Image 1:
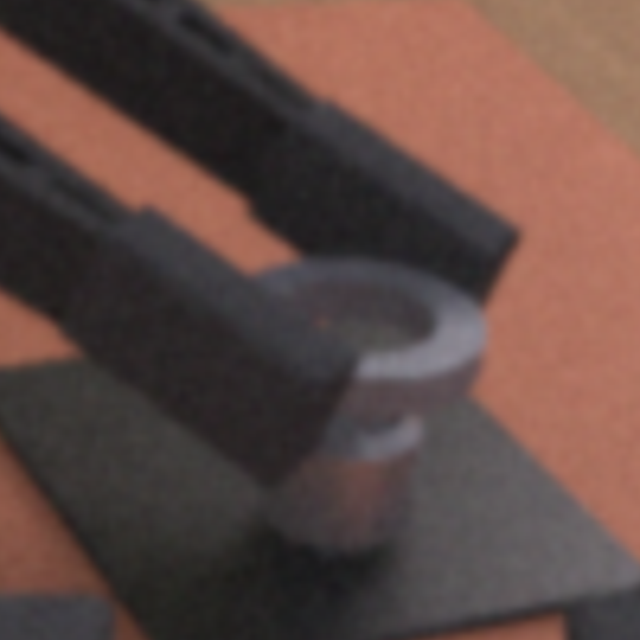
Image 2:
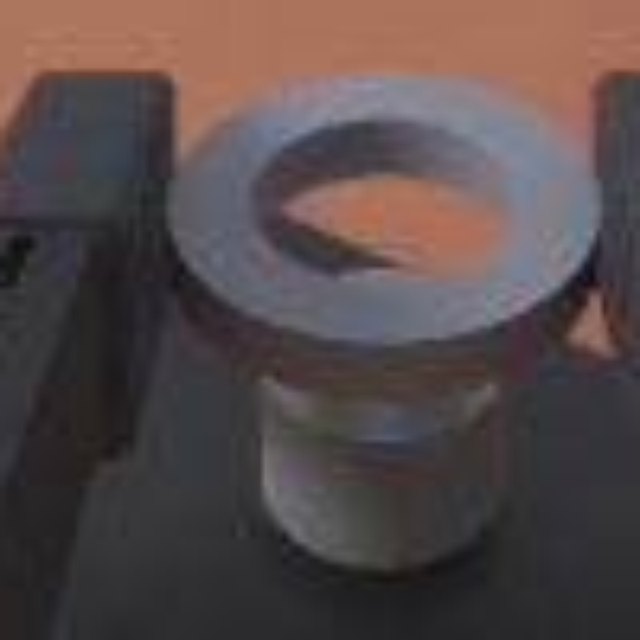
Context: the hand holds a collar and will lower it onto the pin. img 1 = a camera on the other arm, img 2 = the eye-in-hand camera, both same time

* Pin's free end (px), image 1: [346, 406]
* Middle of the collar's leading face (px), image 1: [352, 355]
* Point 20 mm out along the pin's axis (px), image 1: [365, 251]
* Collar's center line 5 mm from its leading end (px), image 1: [357, 317]
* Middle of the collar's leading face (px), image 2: [383, 256]
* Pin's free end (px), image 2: [383, 331]
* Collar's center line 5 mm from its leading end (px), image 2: [383, 199]
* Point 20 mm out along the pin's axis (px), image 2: [383, 100]
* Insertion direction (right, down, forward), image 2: [0.00, 0.89, 0.45]
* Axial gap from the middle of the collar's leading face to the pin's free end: 6.7 mm
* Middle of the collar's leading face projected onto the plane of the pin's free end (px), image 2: [384, 331]
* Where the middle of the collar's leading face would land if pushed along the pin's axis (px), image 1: [346, 406]
